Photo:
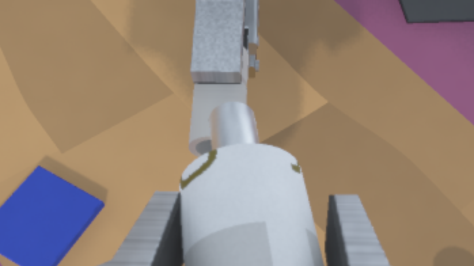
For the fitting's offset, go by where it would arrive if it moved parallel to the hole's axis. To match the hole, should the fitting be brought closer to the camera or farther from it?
Farther
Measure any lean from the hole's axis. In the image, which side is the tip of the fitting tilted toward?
Left
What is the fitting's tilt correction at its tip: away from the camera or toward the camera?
The tip needs 13° toward the camera.
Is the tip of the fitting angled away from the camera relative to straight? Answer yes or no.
yes
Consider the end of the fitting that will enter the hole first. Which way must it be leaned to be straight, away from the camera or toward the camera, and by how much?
Toward the camera, 13°
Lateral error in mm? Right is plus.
3.6 mm
